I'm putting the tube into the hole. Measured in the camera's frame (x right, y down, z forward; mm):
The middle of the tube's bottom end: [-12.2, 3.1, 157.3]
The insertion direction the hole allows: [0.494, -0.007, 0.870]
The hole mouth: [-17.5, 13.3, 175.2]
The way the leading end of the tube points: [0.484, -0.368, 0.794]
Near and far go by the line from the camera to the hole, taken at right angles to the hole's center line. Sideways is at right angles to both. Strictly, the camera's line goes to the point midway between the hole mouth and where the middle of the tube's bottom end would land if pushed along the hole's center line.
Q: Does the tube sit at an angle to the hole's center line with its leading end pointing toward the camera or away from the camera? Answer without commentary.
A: toward
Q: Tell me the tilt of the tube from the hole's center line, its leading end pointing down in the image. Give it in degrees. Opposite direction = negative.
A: -21
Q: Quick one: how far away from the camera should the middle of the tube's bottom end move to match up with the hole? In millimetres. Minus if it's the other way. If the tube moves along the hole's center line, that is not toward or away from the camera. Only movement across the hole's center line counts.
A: 14.4
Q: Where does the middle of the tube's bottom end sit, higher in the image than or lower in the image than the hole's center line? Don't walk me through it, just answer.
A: higher
